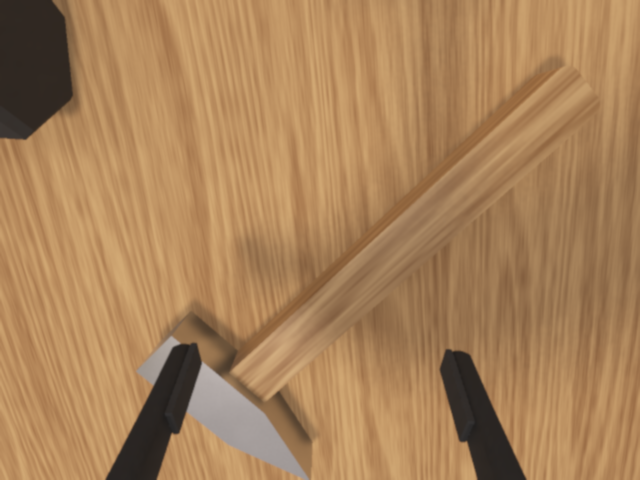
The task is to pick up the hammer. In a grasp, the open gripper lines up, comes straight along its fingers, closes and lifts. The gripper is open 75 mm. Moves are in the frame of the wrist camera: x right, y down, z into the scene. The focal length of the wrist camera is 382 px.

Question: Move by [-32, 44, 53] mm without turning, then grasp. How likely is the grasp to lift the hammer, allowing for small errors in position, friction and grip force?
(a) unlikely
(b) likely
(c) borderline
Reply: c

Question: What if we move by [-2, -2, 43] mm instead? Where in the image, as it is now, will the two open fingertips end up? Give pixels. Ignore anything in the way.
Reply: [226, 318] and [403, 323]

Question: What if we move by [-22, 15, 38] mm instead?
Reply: [176, 361] and [359, 366]

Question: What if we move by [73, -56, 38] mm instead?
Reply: [407, 188] and [591, 192]

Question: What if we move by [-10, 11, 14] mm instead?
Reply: [182, 371] and [399, 376]
